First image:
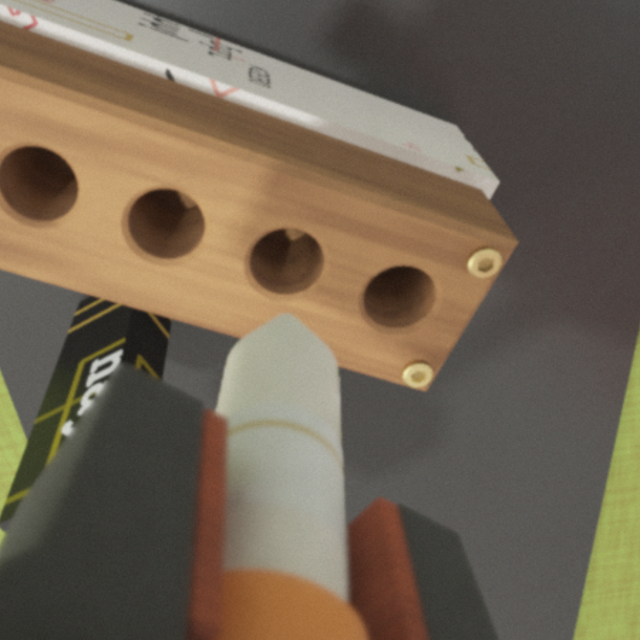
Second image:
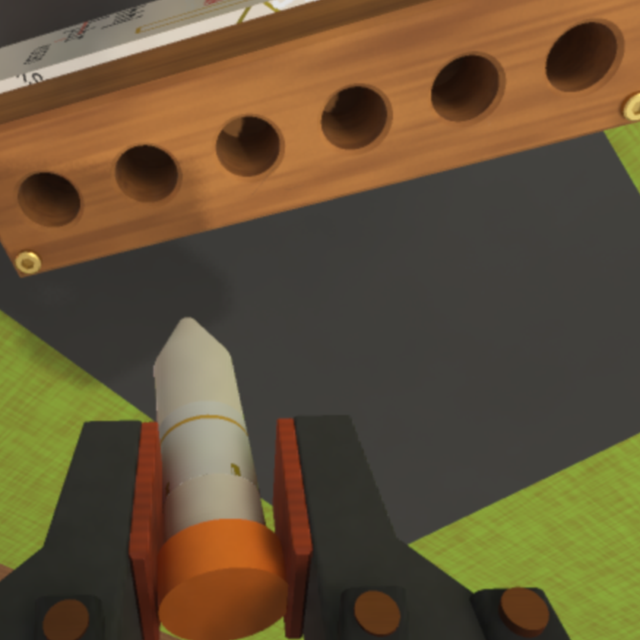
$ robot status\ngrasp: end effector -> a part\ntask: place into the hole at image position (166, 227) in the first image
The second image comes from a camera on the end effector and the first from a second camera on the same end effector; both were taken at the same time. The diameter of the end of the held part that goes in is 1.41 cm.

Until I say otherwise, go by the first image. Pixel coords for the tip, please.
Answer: [286, 324]
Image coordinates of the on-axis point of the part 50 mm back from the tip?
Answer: [260, 633]
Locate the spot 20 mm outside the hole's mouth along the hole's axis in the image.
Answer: [155, 277]
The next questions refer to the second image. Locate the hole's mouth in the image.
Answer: [248, 149]
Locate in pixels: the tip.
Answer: [187, 324]
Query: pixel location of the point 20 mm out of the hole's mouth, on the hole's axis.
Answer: [253, 188]
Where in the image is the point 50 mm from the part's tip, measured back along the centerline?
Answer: [218, 551]
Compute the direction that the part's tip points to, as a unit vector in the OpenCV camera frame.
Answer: [-0.13, -0.57, 0.81]
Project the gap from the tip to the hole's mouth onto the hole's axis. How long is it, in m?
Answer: 0.0444 m
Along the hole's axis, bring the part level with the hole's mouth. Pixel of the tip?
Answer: [190, 214]
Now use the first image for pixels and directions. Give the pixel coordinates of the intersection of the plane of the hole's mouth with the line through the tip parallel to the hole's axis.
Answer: [275, 197]
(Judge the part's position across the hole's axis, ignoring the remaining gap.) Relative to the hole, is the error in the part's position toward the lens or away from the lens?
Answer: Toward the lens
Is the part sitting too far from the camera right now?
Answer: No
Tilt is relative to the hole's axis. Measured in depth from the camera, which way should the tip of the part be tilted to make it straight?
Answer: Toward the camera
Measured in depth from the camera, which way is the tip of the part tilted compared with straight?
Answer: Away from the camera
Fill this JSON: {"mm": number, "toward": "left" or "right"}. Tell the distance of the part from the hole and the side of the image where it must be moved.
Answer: {"mm": 20.7, "toward": "left"}
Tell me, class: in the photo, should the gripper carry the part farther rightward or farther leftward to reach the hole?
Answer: It should carry it farther leftward.
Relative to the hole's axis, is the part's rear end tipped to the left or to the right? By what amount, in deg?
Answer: left, 5.3°
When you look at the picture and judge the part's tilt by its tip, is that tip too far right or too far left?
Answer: The tip is too far right.
